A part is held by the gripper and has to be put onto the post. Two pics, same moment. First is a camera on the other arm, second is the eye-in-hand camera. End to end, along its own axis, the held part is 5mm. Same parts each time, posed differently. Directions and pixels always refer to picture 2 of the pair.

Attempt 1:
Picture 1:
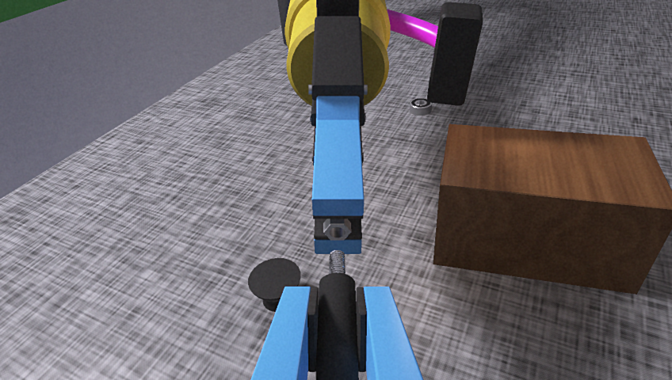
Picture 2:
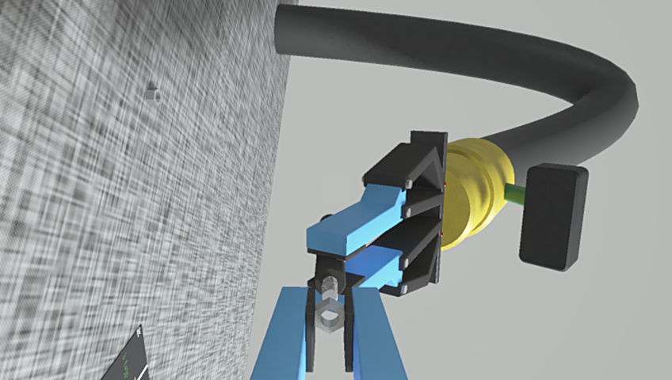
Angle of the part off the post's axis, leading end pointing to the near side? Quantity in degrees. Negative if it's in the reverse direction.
0
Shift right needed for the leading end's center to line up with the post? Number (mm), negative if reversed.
0.0
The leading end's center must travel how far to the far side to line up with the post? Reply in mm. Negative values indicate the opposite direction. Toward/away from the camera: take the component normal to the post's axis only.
0.0

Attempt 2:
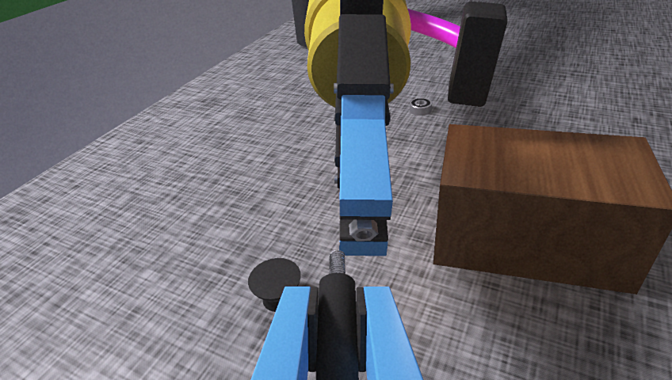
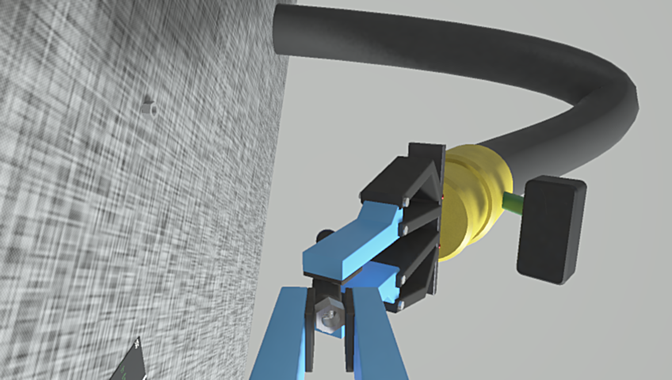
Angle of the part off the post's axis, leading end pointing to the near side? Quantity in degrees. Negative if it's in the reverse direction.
3
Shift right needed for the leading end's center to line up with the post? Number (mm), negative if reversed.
-0.9
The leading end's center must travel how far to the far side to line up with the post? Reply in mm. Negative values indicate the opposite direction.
10.5

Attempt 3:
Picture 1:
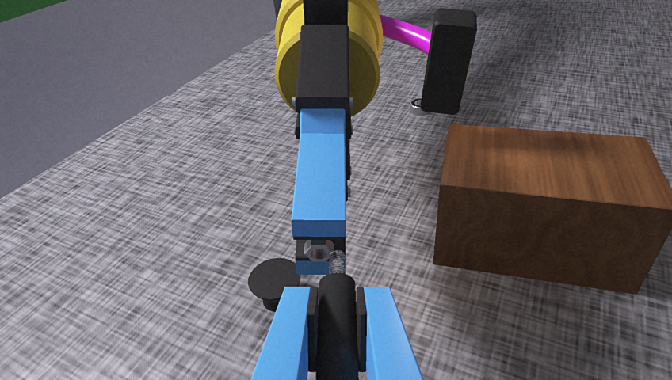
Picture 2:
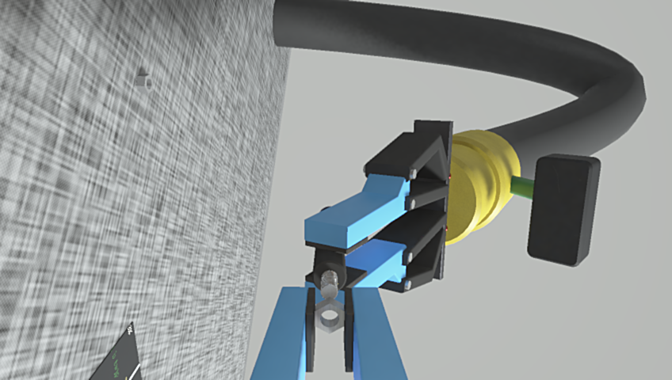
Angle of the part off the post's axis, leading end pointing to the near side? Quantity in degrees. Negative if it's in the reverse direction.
1
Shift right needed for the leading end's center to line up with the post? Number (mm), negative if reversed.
-0.2
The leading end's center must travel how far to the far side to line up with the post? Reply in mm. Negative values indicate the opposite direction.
-6.9

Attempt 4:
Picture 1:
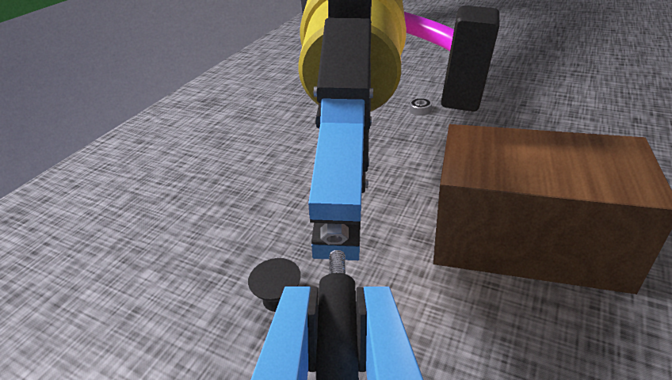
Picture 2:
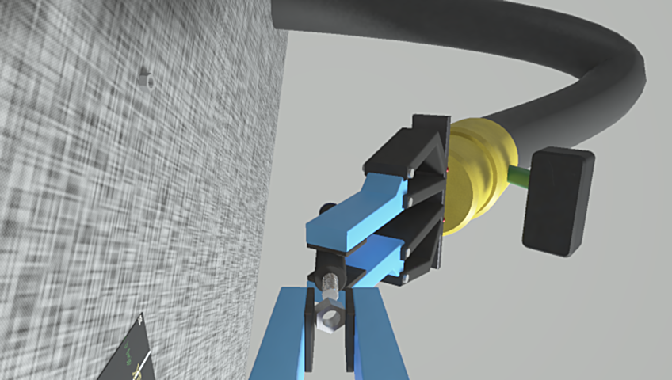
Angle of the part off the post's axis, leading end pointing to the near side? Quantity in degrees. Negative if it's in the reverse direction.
0
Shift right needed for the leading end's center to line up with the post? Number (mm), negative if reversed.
0.9
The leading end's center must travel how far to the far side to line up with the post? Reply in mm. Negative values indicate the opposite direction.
-1.1

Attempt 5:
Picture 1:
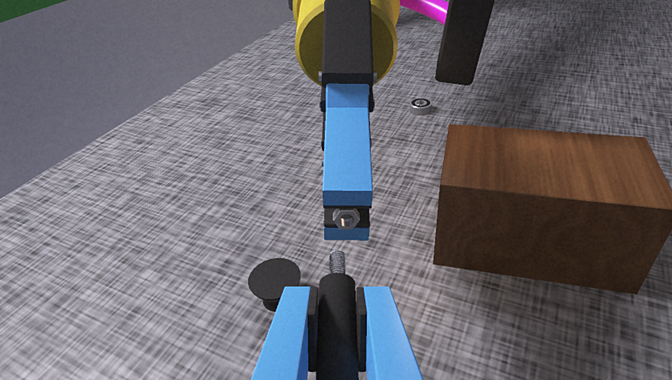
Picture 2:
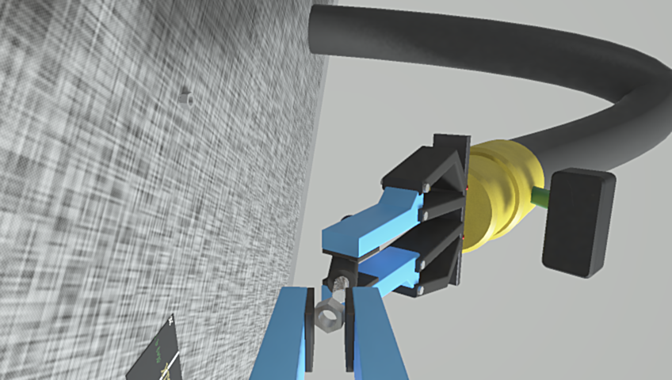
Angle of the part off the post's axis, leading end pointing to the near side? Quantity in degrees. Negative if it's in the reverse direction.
3
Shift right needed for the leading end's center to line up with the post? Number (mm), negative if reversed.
1.9
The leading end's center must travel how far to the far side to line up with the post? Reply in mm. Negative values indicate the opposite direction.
3.6

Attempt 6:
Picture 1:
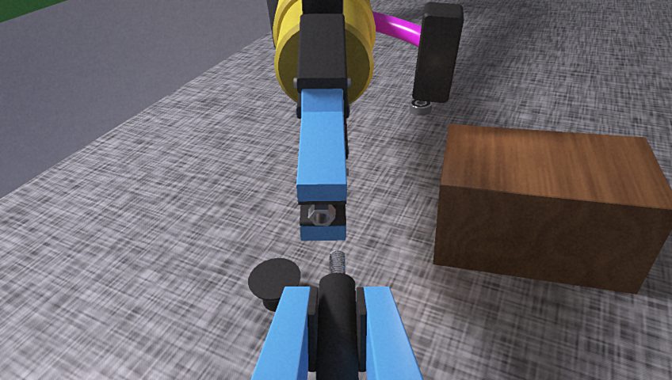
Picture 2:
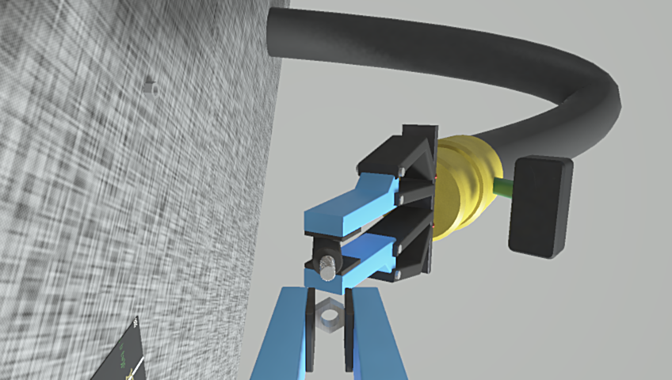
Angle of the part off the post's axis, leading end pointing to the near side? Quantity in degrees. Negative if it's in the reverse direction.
-1
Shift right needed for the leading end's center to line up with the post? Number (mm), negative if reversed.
0.0
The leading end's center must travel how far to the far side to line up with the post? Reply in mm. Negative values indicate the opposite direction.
-6.4
